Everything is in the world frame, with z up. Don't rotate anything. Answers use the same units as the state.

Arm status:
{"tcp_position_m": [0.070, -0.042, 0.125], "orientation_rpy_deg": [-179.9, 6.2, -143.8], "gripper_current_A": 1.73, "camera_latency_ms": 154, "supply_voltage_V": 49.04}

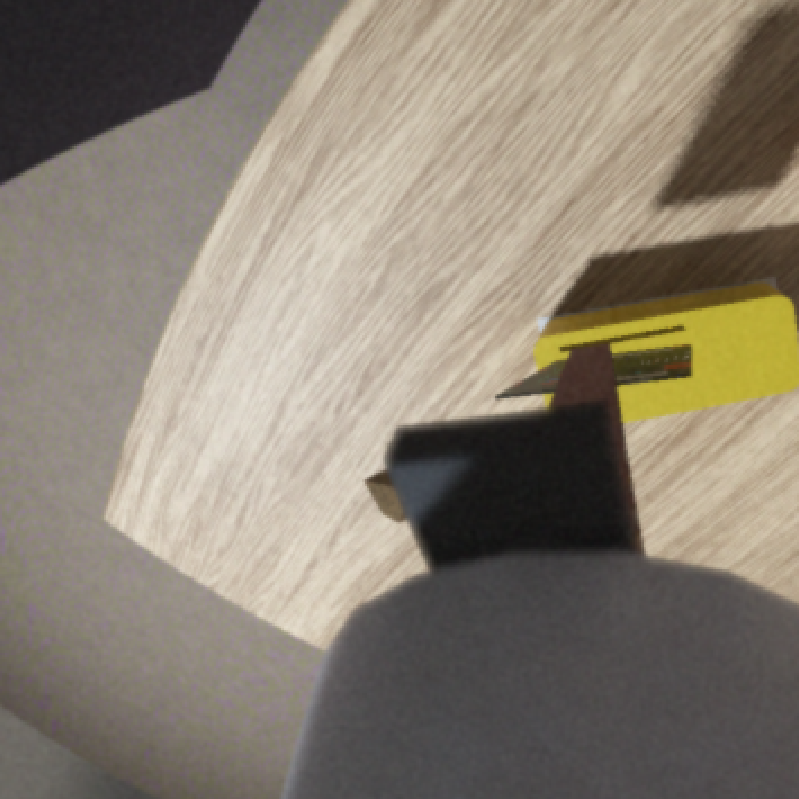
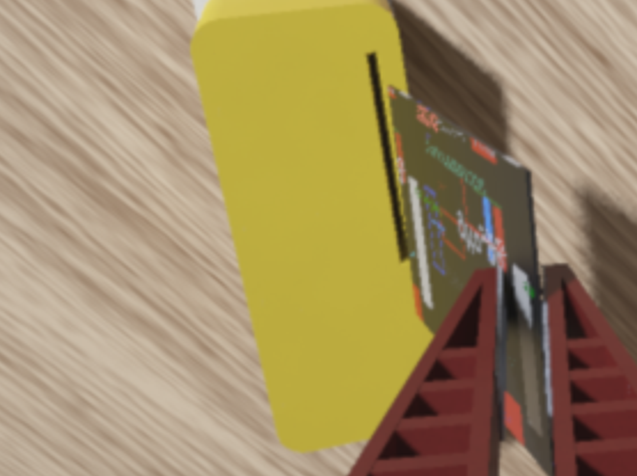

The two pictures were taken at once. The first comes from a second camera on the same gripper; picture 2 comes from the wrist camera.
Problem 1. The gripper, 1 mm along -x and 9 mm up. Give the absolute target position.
[0.069, -0.042, 0.134]
